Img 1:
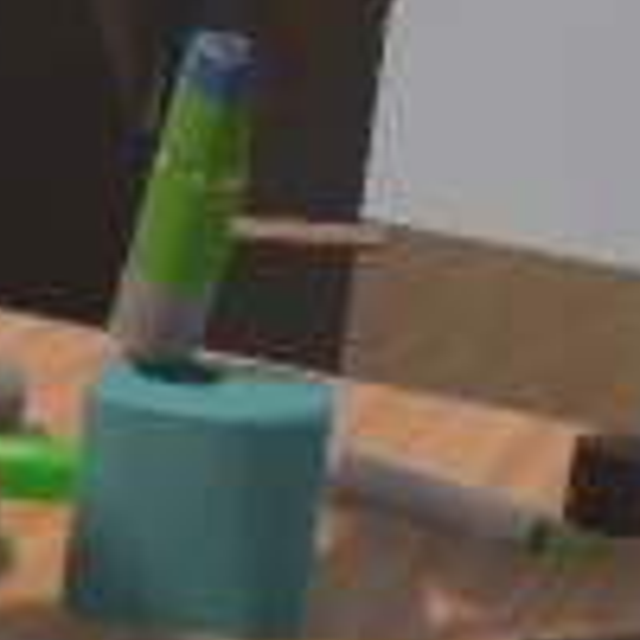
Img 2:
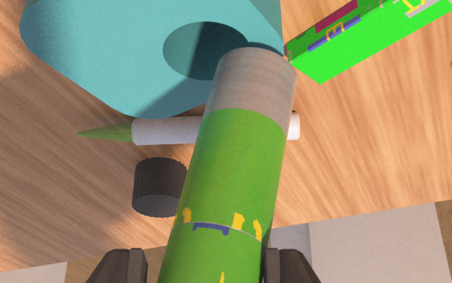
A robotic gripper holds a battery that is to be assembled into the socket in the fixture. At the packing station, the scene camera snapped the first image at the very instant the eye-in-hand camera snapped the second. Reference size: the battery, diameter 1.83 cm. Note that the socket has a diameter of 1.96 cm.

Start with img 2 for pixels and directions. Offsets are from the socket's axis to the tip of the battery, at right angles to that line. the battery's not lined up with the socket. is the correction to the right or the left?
to the left

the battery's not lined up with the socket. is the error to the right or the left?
to the right

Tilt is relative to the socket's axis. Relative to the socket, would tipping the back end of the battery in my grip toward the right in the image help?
Yes

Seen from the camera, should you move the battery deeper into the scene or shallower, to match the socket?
Shallower

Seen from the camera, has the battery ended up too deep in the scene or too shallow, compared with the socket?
Too deep

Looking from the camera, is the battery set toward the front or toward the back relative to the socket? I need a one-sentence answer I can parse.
It is set toward the back.
